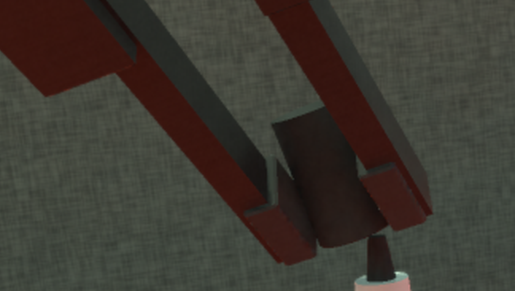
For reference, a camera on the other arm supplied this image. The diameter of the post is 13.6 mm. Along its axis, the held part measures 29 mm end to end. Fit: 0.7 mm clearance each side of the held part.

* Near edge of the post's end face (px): (376, 237)
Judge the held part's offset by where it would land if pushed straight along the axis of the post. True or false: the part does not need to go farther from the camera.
False
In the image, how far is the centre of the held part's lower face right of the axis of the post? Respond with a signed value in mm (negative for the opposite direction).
-4.2
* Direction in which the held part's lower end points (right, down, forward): [0.34, 0.91, 0.24]
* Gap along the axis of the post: 2.2 mm
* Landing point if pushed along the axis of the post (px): (358, 241)
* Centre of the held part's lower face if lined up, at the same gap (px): (375, 226)
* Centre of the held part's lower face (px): (357, 232)
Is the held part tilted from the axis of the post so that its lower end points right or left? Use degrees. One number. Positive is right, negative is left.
14
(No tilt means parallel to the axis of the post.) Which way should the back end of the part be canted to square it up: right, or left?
It should be canted right.
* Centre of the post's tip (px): (376, 236)
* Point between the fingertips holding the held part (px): (353, 219)
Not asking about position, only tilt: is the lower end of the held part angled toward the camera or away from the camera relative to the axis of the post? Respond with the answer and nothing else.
Away
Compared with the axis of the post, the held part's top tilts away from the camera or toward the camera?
Toward
